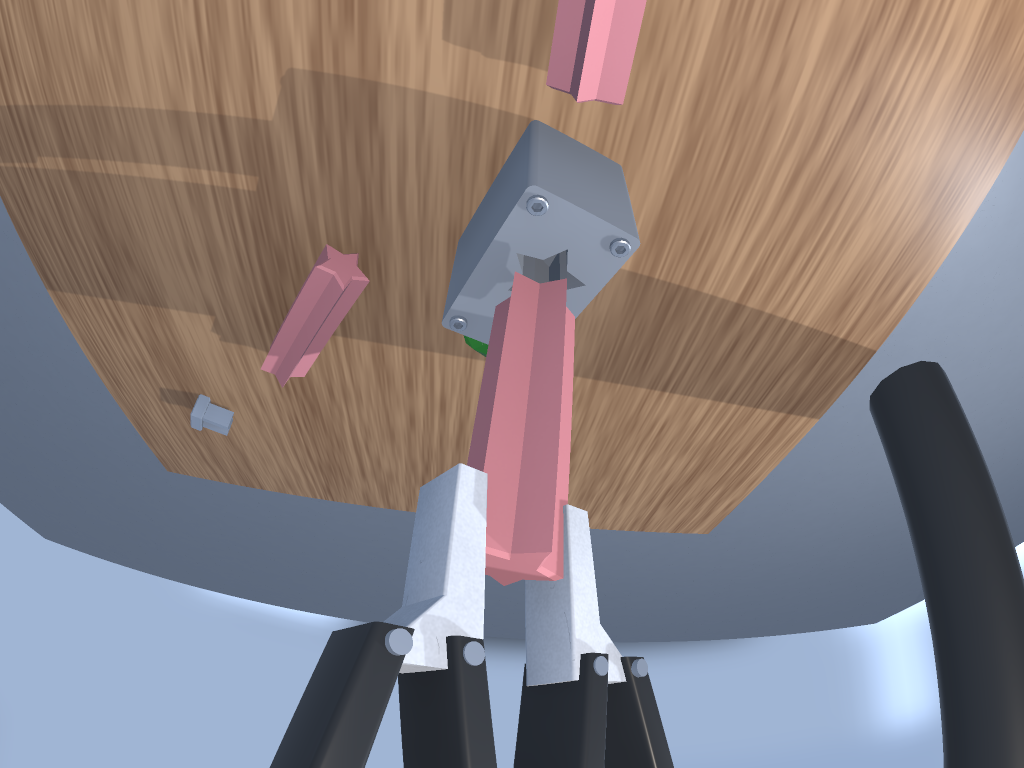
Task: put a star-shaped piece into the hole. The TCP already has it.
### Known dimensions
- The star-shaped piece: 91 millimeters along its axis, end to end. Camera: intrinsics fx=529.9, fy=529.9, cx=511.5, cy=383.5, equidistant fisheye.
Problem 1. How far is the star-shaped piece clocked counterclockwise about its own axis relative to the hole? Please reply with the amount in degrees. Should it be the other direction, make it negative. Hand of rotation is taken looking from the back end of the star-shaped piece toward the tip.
-13
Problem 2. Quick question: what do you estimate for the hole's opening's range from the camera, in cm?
18.0 cm
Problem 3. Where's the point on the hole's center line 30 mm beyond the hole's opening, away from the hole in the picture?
[545, 342]
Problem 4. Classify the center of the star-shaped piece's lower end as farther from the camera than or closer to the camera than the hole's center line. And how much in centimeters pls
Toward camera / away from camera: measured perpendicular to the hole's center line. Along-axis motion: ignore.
0.17 cm farther
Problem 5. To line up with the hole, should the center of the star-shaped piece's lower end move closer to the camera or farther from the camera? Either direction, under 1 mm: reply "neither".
closer
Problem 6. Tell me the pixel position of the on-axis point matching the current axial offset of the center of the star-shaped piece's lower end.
[545, 295]
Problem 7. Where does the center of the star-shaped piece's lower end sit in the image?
[537, 299]
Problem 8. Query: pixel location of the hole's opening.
[545, 278]
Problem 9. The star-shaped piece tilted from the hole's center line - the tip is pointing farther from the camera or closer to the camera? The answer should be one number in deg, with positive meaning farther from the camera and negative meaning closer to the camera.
+1
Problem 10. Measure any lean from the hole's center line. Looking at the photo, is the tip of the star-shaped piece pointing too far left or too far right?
It's pointing too far right.
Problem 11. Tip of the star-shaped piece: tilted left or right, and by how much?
Right by 3°
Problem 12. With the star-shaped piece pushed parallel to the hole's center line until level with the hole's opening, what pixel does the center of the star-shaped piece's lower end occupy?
[537, 281]
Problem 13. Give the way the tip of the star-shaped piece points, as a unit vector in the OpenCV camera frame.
[0.10, -0.76, 0.64]
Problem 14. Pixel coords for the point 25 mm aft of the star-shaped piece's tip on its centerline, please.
[531, 354]
